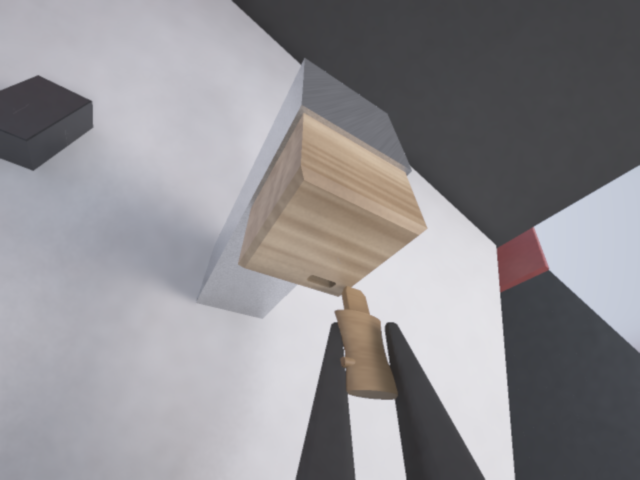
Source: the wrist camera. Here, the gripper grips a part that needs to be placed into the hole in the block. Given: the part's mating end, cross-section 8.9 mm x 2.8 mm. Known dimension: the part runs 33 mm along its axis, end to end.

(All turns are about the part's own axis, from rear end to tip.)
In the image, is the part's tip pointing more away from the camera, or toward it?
away
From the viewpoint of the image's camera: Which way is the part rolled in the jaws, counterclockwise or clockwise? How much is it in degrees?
30 deg clockwise
